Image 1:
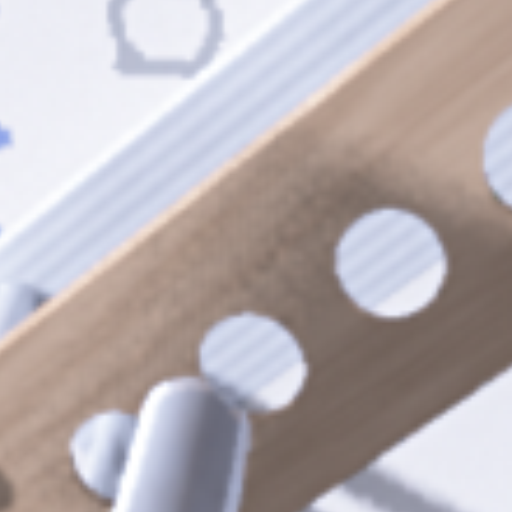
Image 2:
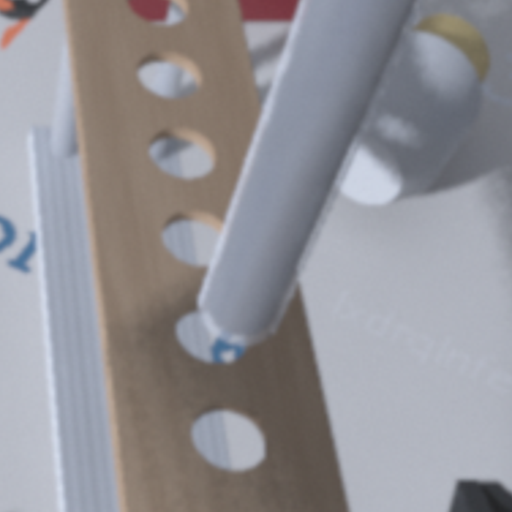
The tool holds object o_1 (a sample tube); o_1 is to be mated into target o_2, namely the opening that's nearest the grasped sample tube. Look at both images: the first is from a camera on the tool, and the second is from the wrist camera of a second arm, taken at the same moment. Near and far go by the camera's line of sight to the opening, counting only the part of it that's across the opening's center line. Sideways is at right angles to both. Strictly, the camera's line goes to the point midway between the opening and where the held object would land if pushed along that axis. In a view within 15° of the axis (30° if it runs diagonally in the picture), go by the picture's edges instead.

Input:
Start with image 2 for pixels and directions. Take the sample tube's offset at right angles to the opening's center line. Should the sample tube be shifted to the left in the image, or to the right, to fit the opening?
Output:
It should be shifted to the right.
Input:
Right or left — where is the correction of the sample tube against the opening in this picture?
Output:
Right
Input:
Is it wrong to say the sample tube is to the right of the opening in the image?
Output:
Yes
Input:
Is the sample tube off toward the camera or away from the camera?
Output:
toward the camera
